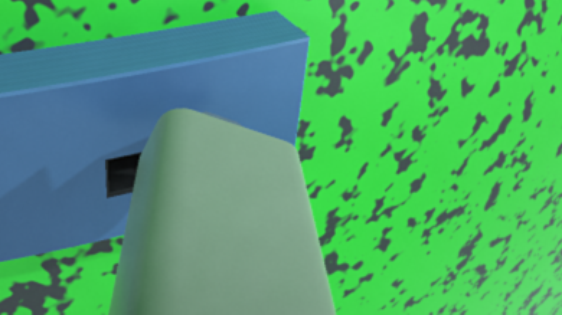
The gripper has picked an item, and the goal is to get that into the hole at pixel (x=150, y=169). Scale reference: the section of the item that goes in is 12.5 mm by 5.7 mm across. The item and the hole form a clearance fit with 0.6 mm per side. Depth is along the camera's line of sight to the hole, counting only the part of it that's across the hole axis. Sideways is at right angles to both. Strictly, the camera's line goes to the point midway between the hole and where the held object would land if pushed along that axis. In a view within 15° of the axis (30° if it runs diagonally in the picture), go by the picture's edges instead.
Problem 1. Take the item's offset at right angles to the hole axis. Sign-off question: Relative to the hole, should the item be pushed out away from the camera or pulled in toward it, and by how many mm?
Out away from the camera, 3.3 mm
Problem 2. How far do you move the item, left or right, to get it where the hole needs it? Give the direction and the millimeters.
13.2 mm left
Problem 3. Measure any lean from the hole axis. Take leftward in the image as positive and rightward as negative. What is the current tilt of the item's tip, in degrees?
-23°
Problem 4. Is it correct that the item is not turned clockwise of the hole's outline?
No
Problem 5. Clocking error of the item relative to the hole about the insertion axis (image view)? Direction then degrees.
CW 20 deg
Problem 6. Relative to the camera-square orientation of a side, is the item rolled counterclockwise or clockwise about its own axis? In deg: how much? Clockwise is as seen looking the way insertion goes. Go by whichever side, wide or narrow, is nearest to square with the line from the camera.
Clockwise, 25°
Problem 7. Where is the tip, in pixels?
(218, 122)
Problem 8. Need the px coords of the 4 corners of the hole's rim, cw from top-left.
(108, 161), (189, 143), (188, 176), (110, 194)
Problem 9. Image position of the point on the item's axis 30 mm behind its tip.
(220, 268)
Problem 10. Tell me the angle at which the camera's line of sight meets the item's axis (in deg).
37°
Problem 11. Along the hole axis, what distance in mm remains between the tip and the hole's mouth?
3.5 mm
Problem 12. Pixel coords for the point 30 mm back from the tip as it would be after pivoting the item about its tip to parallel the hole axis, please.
(325, 246)
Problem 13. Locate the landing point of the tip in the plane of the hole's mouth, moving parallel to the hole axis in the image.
(208, 110)
